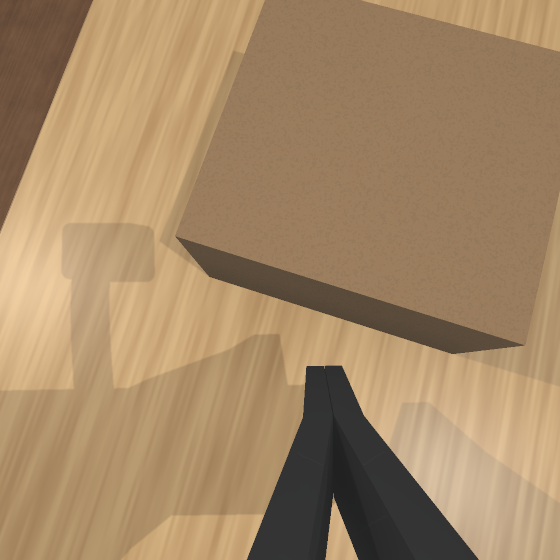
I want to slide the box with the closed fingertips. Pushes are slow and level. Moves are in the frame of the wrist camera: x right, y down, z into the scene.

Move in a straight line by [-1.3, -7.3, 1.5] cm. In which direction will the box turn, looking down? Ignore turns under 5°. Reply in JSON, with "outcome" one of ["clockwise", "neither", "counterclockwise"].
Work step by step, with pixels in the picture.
The push goes from [324, 401] to [280, 170].
In the picture, it goes mostly up.
The center of mass is at [371, 183]. Projected to the push's height, it's at [382, 157].
The push's line passes left of the center of mass.
Pushing up, left of the center of mass, turns it clockwise.
Answer: {"outcome": "clockwise"}

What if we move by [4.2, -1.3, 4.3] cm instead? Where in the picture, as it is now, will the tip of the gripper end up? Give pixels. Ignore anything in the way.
[419, 339]

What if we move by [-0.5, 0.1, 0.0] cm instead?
[308, 403]

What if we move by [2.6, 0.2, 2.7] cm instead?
[389, 387]

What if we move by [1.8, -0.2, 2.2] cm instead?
[369, 378]
